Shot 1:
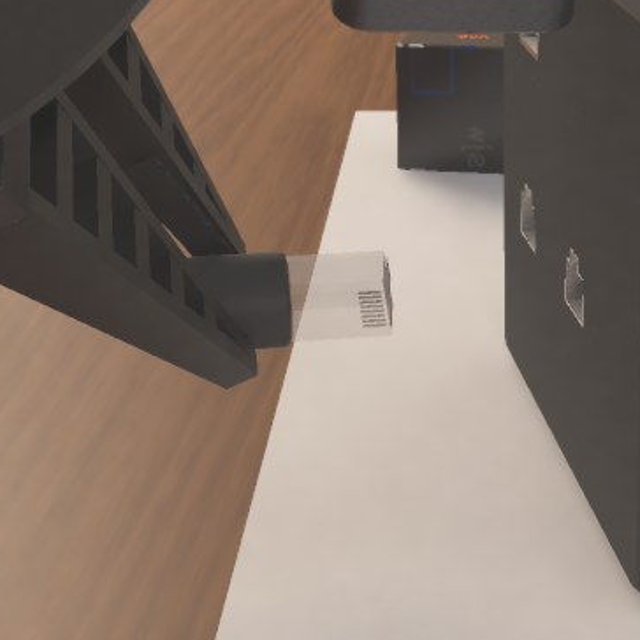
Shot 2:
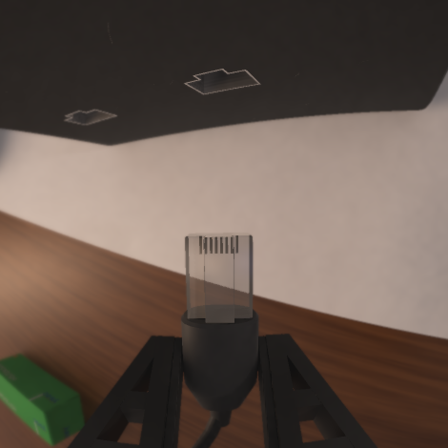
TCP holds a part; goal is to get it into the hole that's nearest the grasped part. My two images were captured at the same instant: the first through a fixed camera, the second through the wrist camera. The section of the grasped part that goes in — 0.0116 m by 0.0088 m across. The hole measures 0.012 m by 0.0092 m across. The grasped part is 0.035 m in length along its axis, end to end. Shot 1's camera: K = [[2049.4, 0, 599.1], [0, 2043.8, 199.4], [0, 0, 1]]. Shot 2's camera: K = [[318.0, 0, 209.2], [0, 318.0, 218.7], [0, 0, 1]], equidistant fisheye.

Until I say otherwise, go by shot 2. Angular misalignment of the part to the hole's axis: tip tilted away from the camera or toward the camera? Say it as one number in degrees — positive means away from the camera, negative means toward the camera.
0
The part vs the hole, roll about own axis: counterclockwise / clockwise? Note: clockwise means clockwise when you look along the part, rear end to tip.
Clockwise
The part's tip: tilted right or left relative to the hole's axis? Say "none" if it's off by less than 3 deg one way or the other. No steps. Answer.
none
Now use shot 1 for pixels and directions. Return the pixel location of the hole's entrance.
(574, 290)
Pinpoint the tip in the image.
(387, 292)
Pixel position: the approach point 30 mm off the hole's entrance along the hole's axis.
(379, 302)
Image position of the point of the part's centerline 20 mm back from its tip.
(253, 300)
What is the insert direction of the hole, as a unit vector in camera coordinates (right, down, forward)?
[0.98, -0.05, 0.21]
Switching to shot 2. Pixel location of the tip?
(218, 234)
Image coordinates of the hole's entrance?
(222, 82)
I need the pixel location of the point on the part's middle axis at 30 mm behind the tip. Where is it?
(220, 381)
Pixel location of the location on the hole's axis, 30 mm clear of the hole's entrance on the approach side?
(226, 241)
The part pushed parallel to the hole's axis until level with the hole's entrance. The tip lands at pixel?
(215, 82)
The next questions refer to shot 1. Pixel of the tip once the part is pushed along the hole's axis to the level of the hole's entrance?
(573, 281)
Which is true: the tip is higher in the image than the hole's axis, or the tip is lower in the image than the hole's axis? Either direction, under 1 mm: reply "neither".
Higher
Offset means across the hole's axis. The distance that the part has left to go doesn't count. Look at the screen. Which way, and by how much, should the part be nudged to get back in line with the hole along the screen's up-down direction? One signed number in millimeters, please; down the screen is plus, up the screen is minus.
+1.4 mm
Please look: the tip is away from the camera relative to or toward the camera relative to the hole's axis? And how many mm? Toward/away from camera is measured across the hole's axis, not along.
Away, 0.6 mm
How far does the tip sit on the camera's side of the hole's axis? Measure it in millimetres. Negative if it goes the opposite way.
-0.6
